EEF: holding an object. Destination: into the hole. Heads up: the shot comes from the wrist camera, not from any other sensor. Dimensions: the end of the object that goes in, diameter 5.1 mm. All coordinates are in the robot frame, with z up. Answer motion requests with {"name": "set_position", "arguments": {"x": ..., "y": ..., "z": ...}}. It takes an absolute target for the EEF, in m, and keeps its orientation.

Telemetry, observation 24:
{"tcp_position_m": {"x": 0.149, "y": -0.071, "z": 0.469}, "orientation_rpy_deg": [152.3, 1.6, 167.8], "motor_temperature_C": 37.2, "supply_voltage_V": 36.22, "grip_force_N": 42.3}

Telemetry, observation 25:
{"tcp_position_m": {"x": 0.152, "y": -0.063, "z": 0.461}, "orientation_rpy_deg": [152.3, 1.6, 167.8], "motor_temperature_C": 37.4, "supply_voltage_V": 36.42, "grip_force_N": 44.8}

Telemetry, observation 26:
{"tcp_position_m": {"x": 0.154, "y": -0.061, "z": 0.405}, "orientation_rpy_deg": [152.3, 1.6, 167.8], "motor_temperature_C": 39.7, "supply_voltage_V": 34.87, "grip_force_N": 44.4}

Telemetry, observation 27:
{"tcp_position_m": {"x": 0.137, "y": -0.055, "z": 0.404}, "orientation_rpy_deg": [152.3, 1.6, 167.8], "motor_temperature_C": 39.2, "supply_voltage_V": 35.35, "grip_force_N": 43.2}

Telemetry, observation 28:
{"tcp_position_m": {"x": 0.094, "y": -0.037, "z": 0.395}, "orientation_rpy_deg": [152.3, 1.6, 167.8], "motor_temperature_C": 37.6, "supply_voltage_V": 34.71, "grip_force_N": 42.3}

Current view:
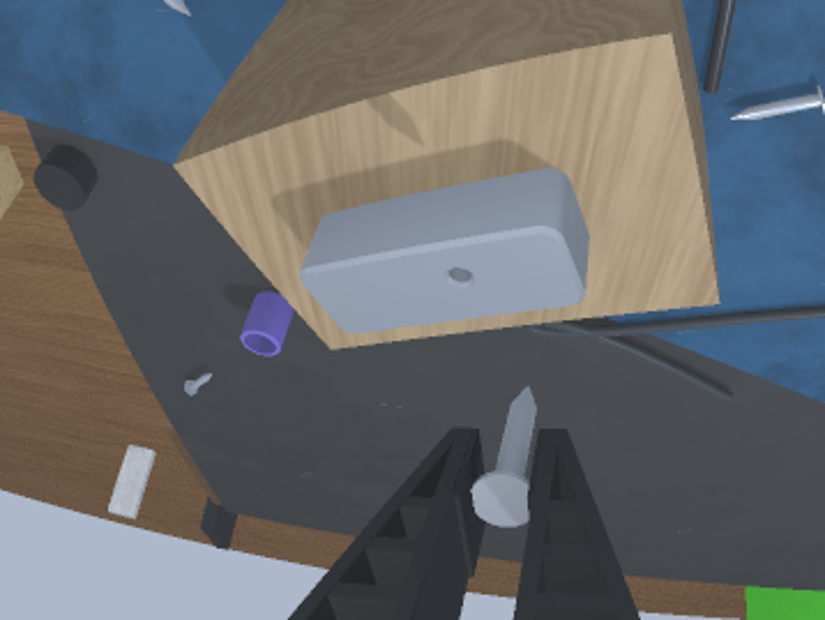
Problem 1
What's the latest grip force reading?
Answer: 42.3 N
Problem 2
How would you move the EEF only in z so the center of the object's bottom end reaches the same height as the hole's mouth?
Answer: {"name": "set_position", "arguments": {"x": 0.094, "y": -0.037, "z": 0.365}}
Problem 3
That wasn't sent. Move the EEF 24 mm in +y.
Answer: {"name": "set_position", "arguments": {"x": 0.094, "y": -0.013, "z": 0.395}}
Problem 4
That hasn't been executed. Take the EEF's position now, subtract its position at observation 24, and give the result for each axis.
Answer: {"x": -0.055, "y": 0.034, "z": -0.074}
